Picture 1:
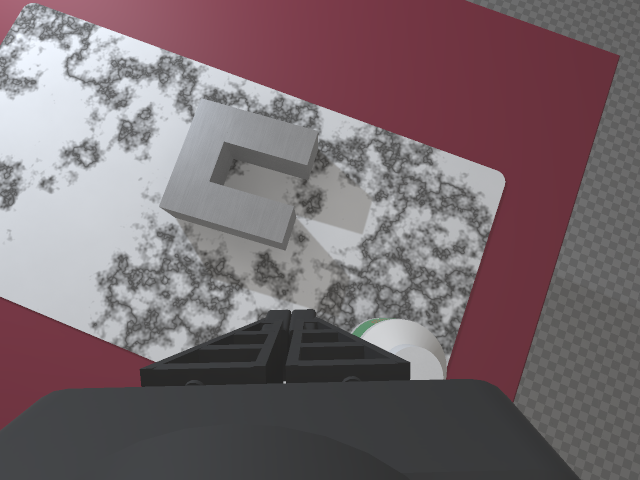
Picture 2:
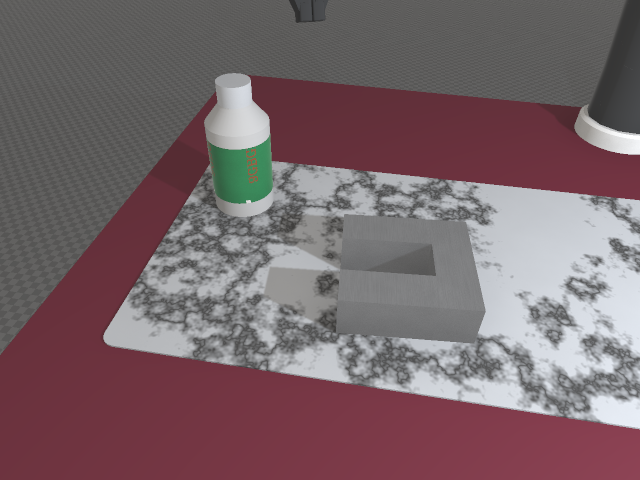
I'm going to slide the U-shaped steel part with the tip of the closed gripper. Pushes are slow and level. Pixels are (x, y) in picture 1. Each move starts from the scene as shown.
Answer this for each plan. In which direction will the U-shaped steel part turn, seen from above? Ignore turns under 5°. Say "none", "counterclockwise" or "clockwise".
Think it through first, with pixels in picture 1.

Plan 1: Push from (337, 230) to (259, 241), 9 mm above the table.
Center of mass: (238, 174)
Looking along the push, its line passes 56 mm left of the center of mass.
Pushing on the left turns it clockwise.
Answer: clockwise

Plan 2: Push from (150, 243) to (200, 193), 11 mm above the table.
Center of mass: (238, 174)
Looking along the push, its line passes 14 mm left of the center of mass.
Pushing on the left turns it clockwise.
Answer: clockwise
